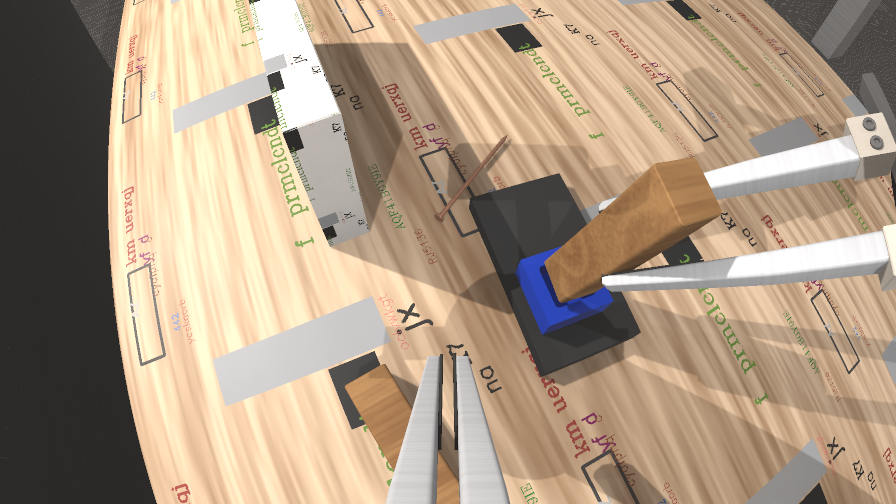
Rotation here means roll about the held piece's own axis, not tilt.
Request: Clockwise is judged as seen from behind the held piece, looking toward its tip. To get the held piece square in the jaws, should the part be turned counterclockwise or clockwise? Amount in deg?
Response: Clockwise, 23°

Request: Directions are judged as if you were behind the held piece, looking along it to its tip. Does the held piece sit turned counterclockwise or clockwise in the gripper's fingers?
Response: Counterclockwise
